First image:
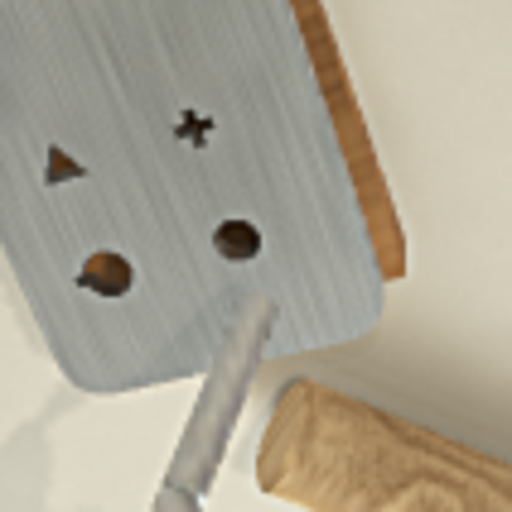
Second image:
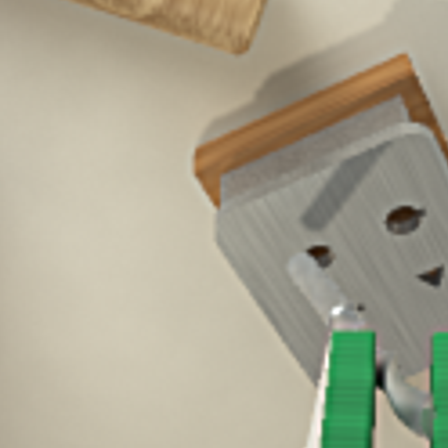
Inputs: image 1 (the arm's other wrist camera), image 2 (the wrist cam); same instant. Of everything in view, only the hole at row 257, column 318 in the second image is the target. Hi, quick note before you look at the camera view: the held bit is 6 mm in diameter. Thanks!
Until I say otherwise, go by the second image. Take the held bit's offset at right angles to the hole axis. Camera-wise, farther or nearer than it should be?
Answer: Nearer
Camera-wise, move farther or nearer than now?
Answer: Farther
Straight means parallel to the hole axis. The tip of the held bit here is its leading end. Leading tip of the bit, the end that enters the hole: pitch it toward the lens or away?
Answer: Toward the lens
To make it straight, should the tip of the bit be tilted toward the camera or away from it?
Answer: The tip should be tilted 19° toward the camera.
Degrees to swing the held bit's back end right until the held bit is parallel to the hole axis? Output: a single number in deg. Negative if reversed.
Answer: -11
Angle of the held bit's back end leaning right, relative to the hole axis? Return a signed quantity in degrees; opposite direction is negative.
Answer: 11
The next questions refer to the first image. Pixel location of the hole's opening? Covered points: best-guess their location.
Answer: (237, 240)
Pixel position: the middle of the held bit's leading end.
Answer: (259, 303)
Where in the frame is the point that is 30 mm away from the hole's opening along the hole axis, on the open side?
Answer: (210, 348)
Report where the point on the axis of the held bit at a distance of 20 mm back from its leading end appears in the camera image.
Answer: (215, 414)
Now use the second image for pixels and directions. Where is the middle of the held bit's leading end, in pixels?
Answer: (300, 265)
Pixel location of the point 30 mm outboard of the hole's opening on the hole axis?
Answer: (335, 351)
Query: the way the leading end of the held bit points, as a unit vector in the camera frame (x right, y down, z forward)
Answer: [-0.33, -0.13, 0.93]
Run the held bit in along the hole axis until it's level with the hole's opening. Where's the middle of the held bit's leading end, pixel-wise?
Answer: (297, 241)
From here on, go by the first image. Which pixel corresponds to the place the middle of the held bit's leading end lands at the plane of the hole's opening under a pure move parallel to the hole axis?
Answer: (265, 274)
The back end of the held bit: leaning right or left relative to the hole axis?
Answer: left
